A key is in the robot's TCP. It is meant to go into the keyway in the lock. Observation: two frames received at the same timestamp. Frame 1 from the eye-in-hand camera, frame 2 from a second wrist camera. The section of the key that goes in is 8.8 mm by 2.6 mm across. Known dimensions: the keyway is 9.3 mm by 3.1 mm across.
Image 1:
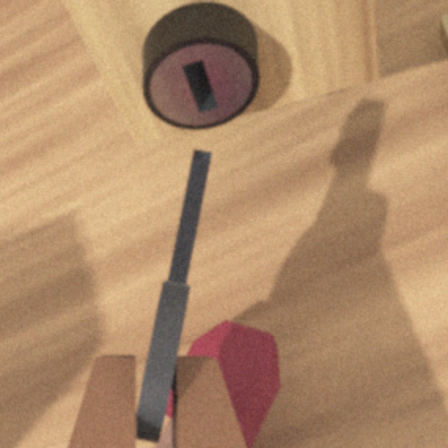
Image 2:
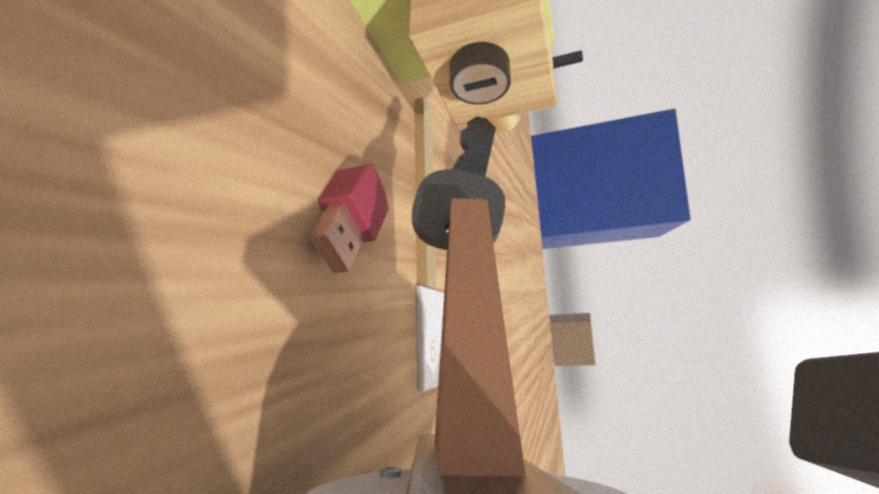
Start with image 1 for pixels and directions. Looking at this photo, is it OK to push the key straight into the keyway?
No. Swing the key's tail end 12.6° right and 10.7° to the near side, pivoting on its leading end. Turn it 21.9° counterclockwise, as seen from its tail end. Then push it straight in.
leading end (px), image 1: (202, 155)
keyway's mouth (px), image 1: (200, 87)
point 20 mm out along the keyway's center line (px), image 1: (205, 200)
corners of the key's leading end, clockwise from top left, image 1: (194, 149), (212, 152), (210, 162), (192, 158)
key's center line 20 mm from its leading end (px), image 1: (175, 290)
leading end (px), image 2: (480, 120)
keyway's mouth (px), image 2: (480, 84)
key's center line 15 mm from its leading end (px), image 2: (470, 161)
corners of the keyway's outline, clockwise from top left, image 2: (462, 84), (495, 76), (497, 84), (465, 91)
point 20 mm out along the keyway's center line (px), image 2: (481, 145)
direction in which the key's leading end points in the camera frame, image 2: [0.21, -0.83, 0.51]
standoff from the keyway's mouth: 12.3 mm
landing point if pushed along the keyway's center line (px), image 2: (479, 83)
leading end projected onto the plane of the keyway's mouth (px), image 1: (199, 87)
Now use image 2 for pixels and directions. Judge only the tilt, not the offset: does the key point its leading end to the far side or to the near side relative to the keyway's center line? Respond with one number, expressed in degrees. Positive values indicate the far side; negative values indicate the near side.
12.7
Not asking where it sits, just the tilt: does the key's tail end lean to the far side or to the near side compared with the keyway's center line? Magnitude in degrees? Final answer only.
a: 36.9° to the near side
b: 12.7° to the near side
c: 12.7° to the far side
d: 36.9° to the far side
b
